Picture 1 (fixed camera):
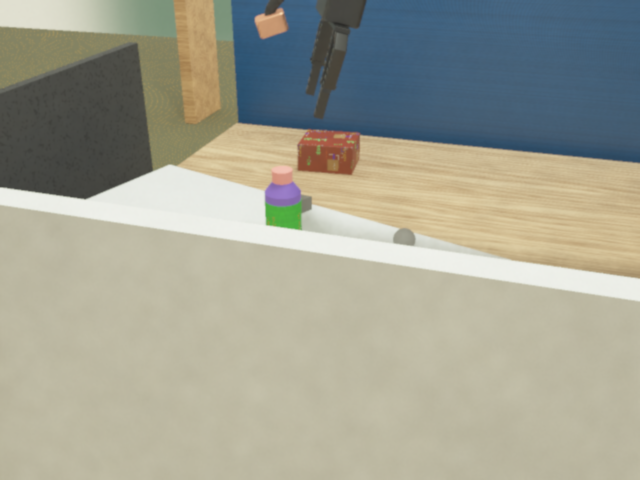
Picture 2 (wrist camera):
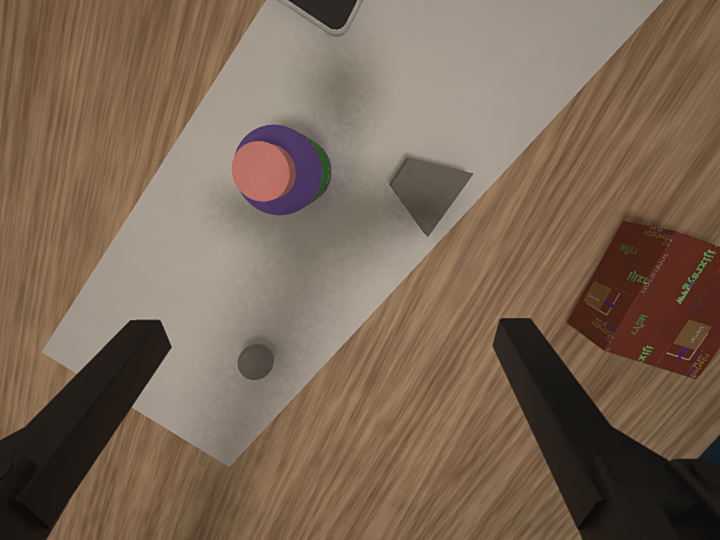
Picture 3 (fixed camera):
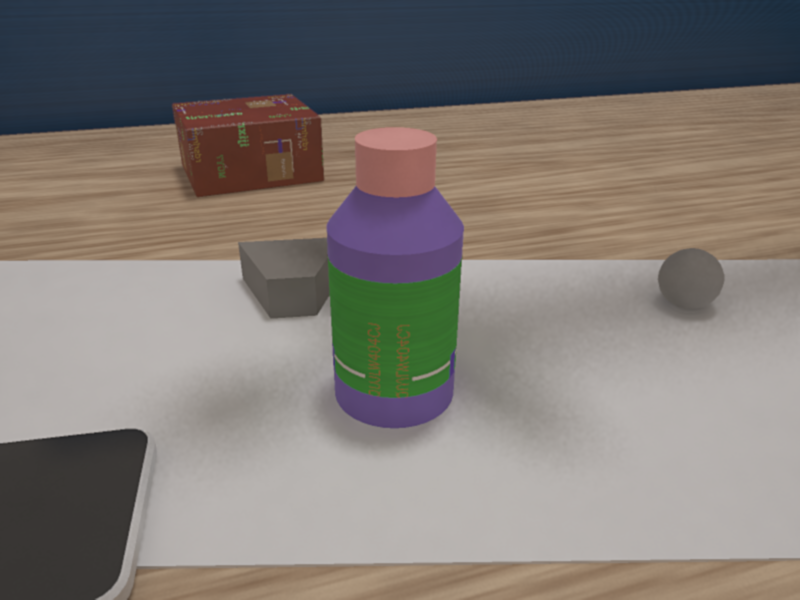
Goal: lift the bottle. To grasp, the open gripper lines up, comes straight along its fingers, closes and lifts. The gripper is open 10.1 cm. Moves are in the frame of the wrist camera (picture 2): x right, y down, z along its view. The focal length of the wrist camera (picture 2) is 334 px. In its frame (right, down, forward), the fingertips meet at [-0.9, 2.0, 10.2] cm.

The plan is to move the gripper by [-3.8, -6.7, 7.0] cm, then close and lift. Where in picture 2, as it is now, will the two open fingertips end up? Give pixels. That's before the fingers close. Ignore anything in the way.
[170, 177] and [366, 176]

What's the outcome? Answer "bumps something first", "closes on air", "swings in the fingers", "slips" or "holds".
holds
